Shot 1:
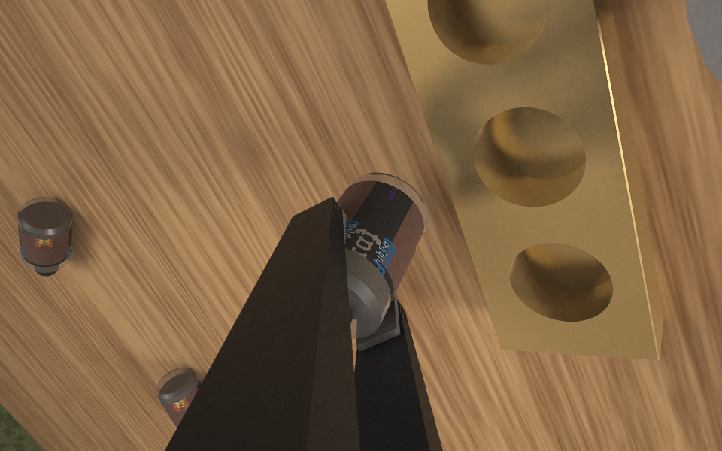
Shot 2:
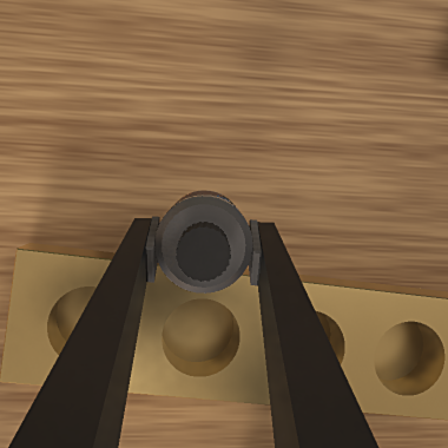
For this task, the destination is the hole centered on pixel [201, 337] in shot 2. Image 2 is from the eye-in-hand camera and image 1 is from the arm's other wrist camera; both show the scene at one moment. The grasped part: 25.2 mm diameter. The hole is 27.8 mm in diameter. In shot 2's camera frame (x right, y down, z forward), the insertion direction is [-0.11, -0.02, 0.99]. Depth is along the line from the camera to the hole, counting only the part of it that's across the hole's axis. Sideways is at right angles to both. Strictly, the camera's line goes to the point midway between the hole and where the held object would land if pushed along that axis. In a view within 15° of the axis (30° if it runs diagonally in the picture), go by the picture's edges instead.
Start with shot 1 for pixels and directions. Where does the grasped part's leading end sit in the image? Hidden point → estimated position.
[388, 205]

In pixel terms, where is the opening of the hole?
[526, 159]

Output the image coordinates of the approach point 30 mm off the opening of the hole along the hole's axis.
[492, 223]

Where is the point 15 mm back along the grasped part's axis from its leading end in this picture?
[368, 238]

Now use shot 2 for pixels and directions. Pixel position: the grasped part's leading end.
[204, 227]

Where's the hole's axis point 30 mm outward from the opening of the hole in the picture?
[210, 368]

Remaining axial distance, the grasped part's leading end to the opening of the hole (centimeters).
0.8 cm

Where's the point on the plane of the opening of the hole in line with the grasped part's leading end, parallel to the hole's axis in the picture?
[202, 225]

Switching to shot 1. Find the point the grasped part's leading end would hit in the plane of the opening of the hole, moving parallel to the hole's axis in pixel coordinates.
[399, 192]

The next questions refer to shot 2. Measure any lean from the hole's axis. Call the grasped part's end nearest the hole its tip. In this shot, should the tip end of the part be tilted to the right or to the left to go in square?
It should be tilted to the left.

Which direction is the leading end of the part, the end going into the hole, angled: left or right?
right

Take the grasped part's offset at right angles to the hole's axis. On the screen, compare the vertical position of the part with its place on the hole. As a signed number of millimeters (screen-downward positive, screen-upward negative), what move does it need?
+40 mm

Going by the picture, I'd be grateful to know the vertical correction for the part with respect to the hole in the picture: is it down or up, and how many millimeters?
Down, 40 mm

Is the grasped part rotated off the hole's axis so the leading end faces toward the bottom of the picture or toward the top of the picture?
Up

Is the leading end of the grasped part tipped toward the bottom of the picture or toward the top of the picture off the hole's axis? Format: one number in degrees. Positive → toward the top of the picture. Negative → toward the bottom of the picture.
2.4
